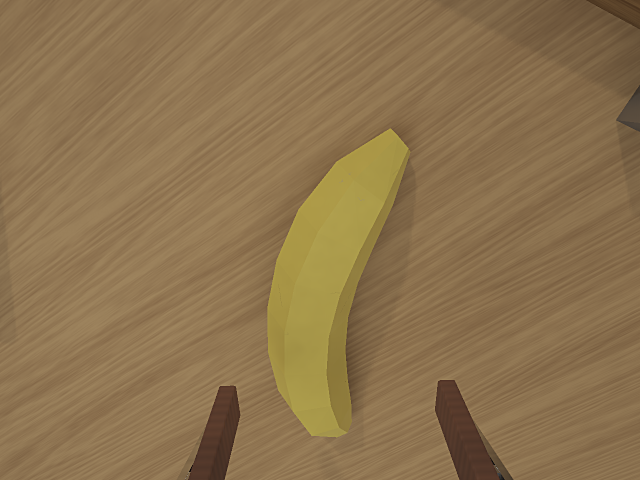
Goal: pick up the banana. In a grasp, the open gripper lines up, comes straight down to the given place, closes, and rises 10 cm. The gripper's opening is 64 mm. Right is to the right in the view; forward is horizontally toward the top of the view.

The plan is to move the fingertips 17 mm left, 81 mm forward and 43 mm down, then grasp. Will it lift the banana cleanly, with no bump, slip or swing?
No.
